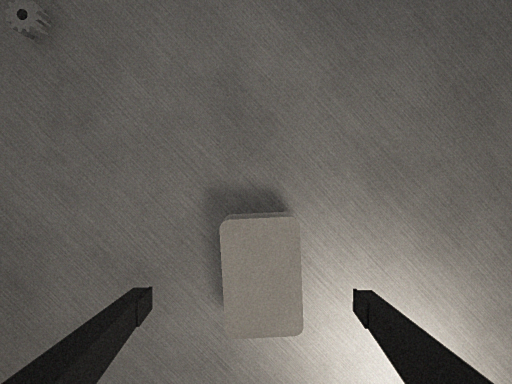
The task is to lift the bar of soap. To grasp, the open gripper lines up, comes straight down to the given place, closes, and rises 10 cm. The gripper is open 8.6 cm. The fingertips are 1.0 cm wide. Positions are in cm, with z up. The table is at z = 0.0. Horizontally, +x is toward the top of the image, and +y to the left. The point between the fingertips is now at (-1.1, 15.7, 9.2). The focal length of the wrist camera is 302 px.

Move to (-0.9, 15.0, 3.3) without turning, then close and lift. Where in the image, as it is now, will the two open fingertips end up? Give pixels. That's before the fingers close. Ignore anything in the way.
(195, 254) and (333, 255)

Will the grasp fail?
Yes.
